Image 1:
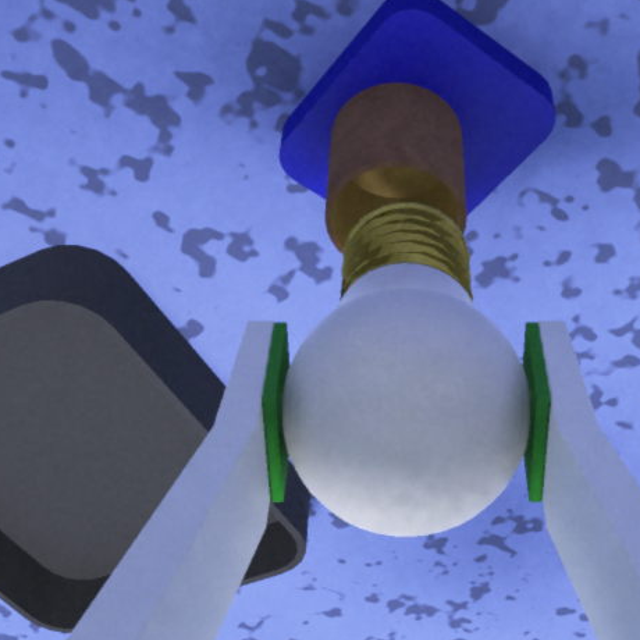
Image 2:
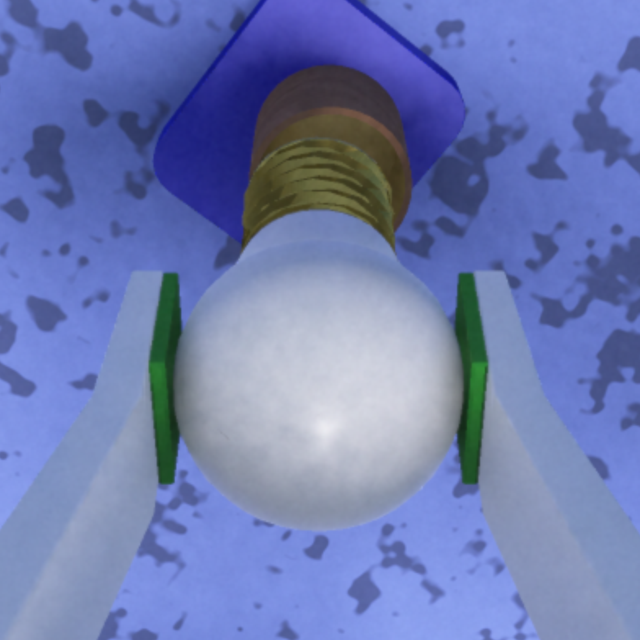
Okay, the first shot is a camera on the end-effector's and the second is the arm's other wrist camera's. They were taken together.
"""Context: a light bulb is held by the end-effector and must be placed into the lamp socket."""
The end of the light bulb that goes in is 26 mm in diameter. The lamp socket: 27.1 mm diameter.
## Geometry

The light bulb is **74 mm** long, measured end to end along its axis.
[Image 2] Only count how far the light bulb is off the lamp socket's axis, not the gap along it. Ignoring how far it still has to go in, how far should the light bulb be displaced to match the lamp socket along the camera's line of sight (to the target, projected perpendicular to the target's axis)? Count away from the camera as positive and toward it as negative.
+1.2 mm

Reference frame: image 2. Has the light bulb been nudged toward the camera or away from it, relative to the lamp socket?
Toward it

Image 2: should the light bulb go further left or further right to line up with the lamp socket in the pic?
further right

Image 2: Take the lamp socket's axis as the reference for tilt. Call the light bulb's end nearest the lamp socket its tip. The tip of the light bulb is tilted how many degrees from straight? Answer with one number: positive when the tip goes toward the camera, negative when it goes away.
+9.8°

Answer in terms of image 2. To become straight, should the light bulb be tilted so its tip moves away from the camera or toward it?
It should be tilted so its tip moves away from the camera.

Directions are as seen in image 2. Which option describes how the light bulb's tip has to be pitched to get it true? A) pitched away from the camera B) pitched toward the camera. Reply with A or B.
A
